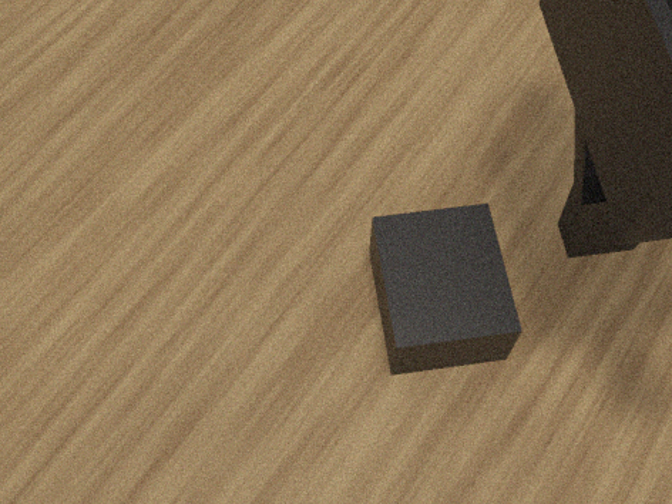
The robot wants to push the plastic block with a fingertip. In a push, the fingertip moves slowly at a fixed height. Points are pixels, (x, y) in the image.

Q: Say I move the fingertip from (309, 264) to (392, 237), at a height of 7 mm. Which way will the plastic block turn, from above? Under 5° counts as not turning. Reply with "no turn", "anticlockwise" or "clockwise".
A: clockwise

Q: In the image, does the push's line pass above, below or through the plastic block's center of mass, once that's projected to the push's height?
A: Above it

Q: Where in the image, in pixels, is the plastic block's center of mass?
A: (439, 289)

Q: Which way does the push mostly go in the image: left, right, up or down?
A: right
